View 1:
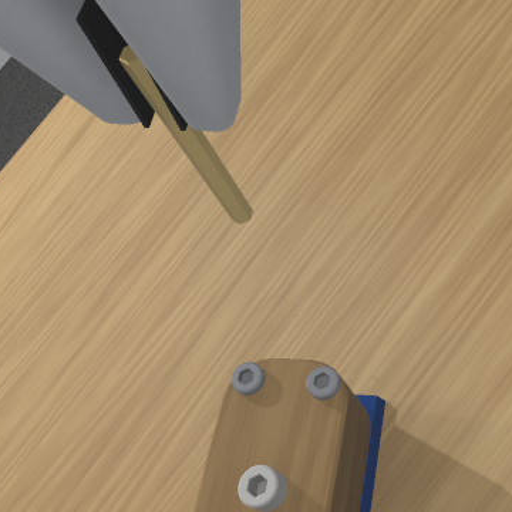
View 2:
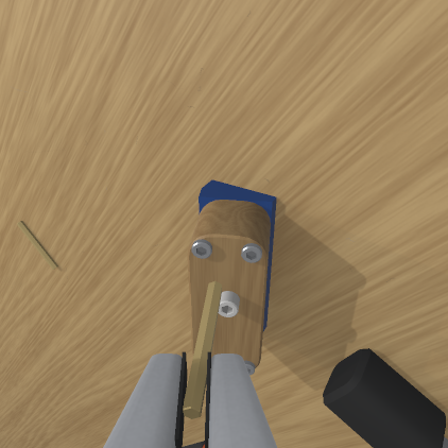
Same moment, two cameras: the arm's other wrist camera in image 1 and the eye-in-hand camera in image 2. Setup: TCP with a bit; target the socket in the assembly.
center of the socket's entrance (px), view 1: (257, 485)
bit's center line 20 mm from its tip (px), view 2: (203, 350)
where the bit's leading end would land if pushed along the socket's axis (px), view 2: (230, 216)
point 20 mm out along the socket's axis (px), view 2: (219, 355)
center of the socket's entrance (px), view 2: (227, 310)
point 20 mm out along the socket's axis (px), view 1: (209, 463)
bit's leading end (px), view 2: (215, 286)
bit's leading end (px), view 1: (243, 215)
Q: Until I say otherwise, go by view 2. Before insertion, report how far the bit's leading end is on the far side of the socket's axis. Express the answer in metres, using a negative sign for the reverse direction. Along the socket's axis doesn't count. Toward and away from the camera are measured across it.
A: -0.0387
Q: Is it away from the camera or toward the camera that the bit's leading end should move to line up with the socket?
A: away
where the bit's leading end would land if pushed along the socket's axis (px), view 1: (301, 299)
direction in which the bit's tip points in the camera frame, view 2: [0.11, -0.54, 0.84]
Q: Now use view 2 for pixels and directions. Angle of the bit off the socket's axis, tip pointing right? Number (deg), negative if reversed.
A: -1
